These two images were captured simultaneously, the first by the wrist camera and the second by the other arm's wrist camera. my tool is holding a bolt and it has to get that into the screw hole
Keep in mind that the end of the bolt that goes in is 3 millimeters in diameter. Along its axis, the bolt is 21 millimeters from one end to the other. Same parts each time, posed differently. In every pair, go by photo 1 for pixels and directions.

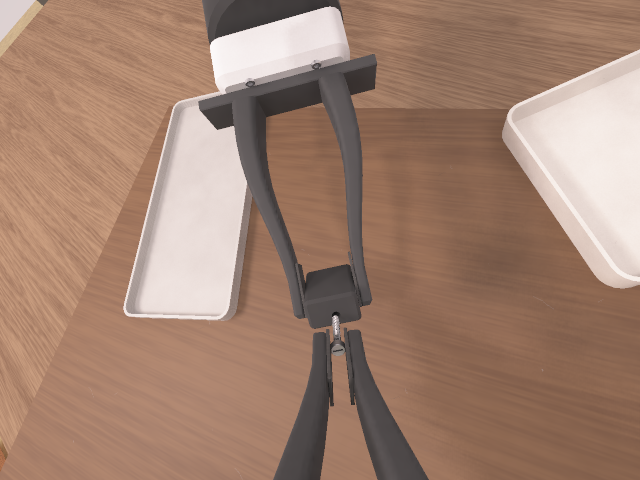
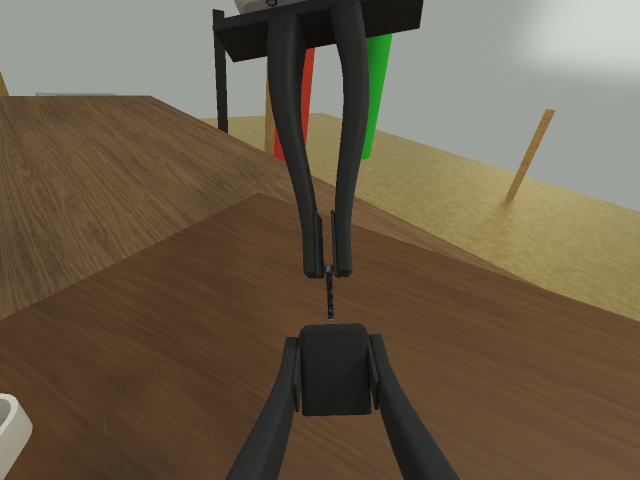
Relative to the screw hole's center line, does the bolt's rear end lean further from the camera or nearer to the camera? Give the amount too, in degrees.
further, 0.1 degrees
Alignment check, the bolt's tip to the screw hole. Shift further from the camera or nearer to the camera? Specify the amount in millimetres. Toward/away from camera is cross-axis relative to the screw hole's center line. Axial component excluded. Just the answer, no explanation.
0 mm
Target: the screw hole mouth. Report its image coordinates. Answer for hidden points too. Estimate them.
[336, 315]
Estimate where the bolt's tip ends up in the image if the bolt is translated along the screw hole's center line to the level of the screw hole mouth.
[335, 315]
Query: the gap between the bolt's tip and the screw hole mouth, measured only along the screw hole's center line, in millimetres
2 mm

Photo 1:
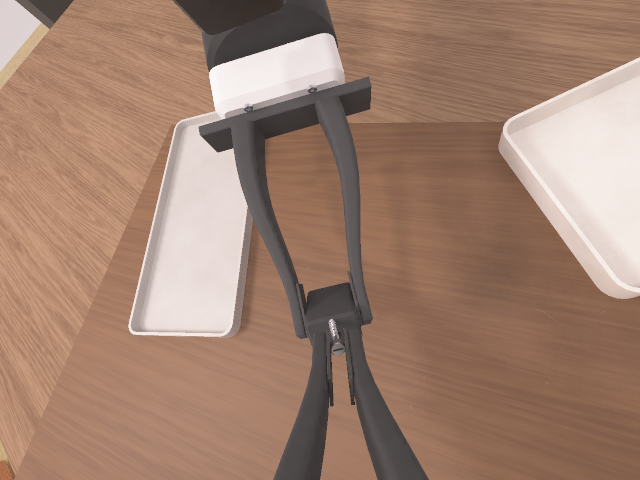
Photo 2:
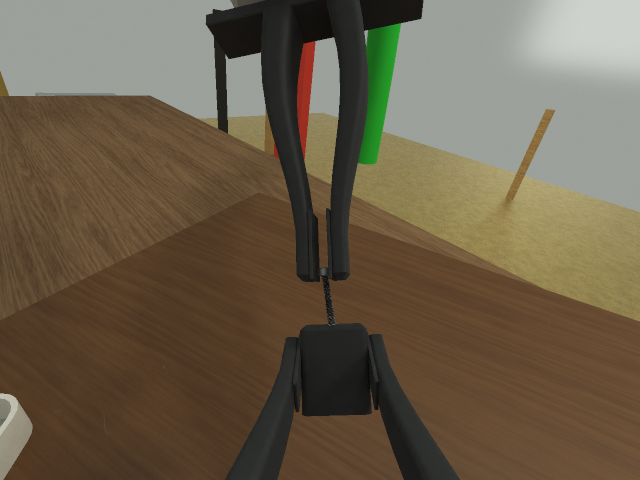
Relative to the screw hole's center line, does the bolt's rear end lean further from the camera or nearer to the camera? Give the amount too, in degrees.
nearer, 4.4 degrees
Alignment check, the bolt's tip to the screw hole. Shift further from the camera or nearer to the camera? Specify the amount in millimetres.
further, 7 mm
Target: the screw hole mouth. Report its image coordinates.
[337, 335]
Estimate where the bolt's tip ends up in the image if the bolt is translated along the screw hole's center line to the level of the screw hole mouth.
[331, 321]
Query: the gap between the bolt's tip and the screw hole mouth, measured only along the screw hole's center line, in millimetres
0 mm

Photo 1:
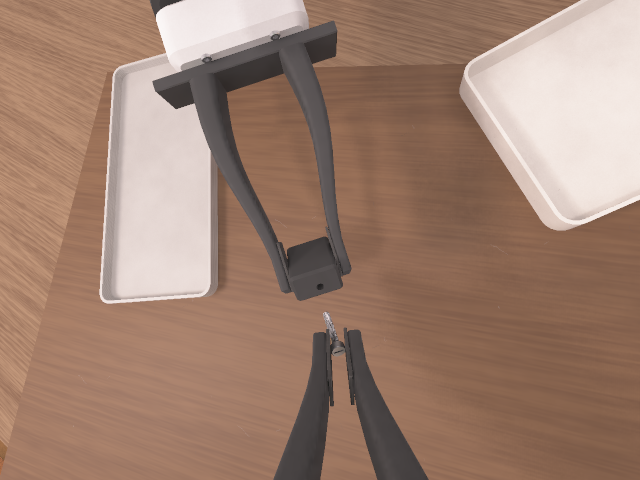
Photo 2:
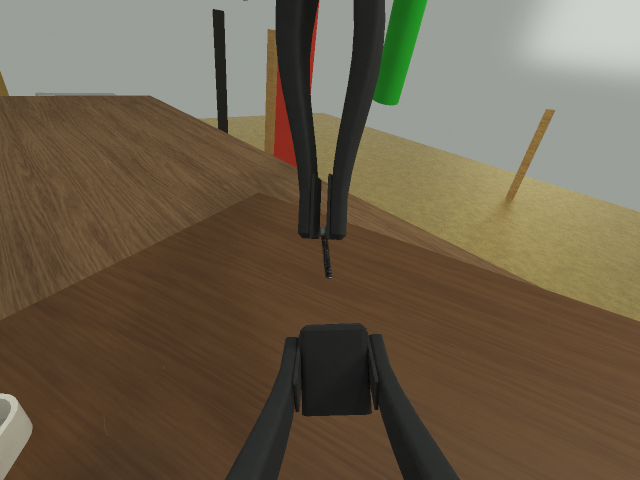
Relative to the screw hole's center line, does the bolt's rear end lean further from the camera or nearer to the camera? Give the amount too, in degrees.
further, 1.7 degrees
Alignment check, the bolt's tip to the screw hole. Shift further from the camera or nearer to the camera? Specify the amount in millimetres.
nearer, 1 mm
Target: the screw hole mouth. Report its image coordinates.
[320, 286]
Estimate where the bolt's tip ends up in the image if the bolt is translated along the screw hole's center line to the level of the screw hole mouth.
[320, 289]
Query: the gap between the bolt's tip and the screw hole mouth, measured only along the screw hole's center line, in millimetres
18 mm

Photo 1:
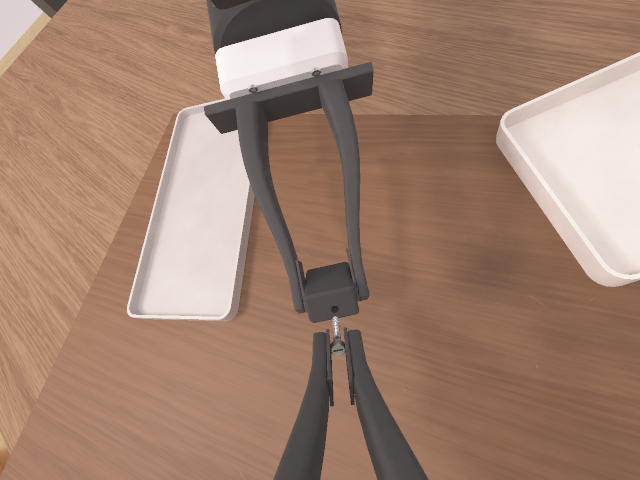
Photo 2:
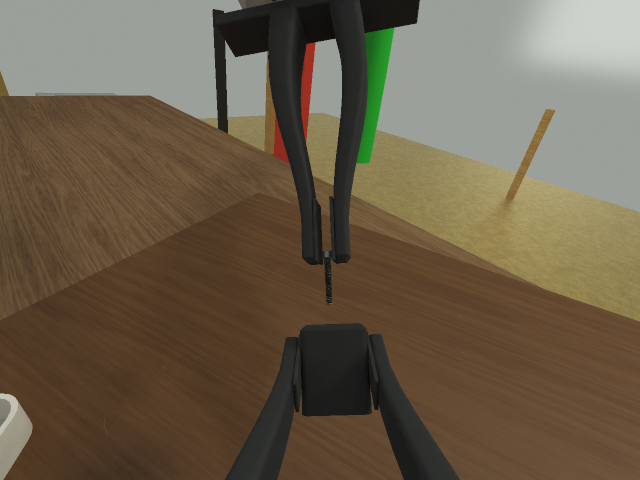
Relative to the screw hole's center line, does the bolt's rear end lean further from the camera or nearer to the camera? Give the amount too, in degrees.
0.0 degrees
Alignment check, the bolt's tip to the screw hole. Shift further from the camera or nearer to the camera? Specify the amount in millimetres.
0 mm
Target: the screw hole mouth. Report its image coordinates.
[334, 309]
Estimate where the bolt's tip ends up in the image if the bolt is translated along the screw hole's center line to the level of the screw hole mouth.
[334, 309]
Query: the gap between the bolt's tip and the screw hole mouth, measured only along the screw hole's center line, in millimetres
8 mm

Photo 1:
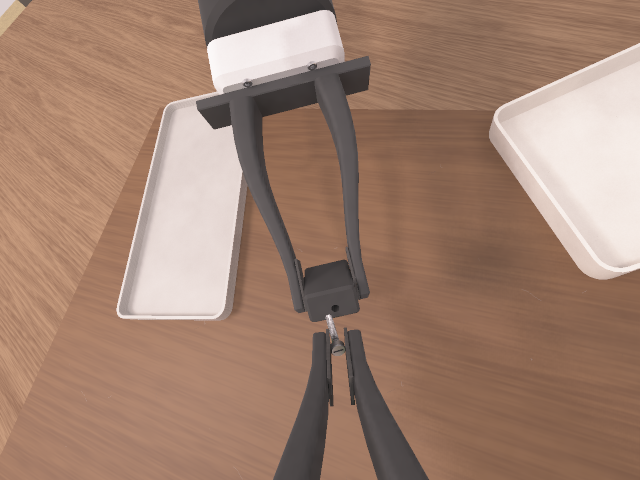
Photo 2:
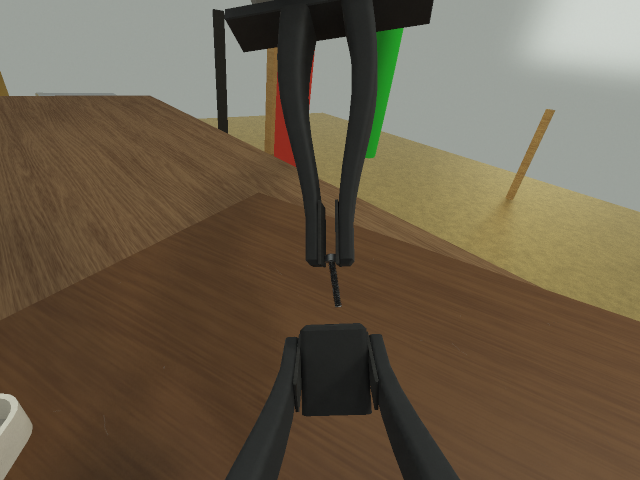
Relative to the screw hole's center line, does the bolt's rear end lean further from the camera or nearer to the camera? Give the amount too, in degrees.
further, 3.7 degrees
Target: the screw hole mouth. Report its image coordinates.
[335, 308]
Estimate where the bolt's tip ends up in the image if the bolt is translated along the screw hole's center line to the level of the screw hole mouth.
[327, 308]
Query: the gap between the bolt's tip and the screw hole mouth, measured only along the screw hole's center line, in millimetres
7 mm

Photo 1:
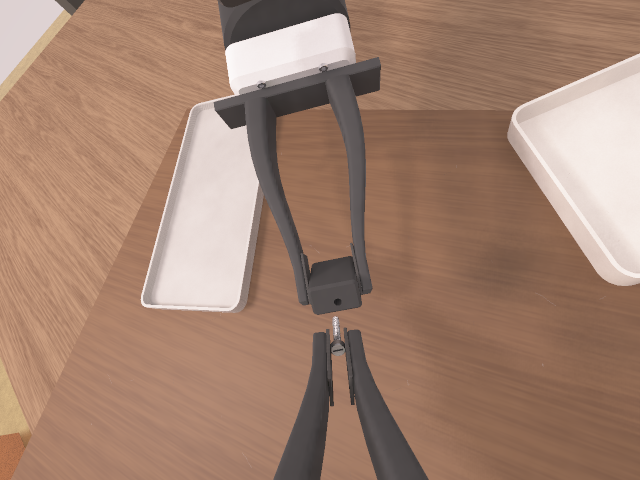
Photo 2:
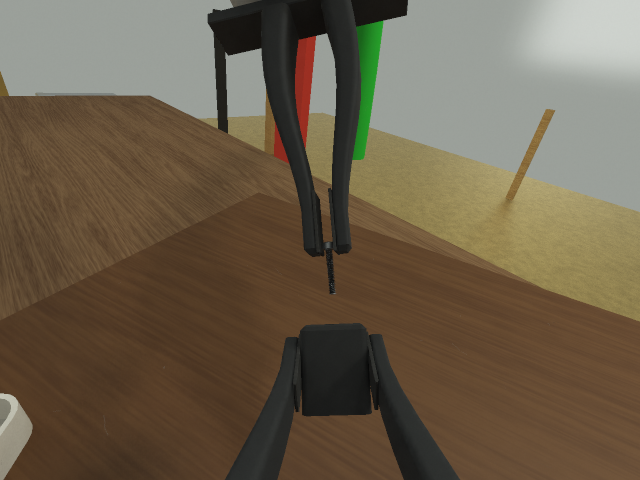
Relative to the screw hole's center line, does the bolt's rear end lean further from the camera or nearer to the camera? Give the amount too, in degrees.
nearer, 0.7 degrees
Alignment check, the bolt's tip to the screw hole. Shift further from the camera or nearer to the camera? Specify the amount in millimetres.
nearer, 1 mm
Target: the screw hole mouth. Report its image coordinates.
[337, 302]
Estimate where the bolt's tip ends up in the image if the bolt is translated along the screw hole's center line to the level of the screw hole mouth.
[335, 304]
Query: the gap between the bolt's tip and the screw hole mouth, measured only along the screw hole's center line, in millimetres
11 mm
